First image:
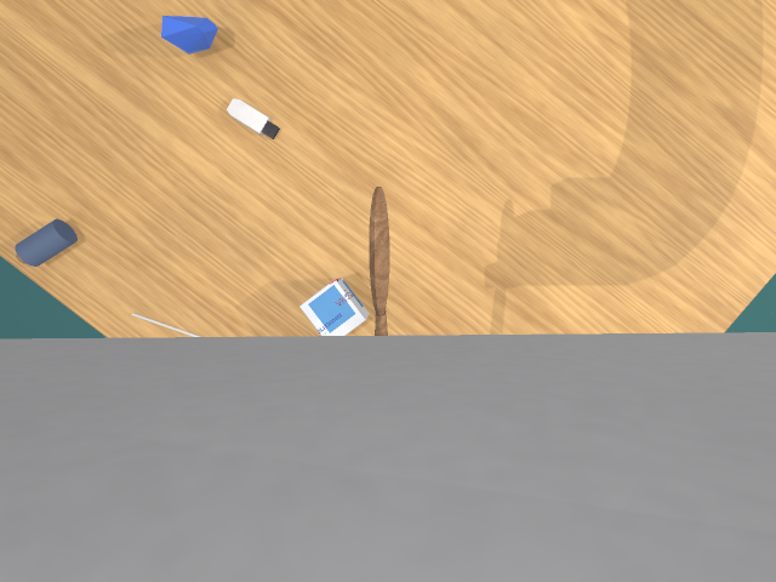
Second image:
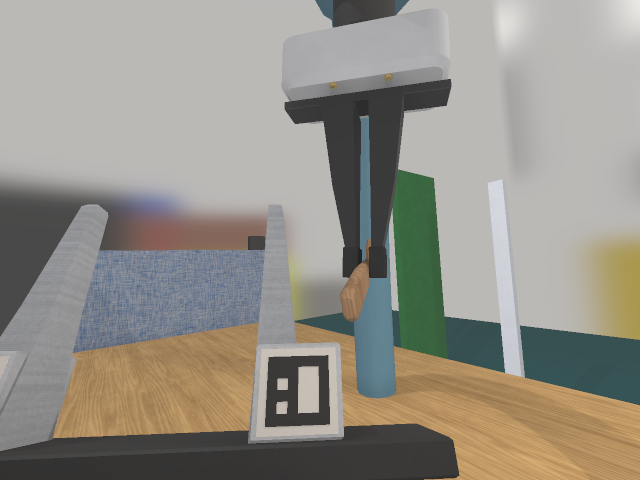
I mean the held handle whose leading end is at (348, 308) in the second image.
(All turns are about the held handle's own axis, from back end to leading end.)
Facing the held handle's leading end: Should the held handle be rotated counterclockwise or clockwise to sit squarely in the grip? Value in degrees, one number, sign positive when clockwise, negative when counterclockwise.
6
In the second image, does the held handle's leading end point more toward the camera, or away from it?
Toward
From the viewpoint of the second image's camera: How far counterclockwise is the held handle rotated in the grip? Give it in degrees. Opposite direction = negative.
6
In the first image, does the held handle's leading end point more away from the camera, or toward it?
Away
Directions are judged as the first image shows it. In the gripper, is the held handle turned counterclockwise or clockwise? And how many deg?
6° clockwise
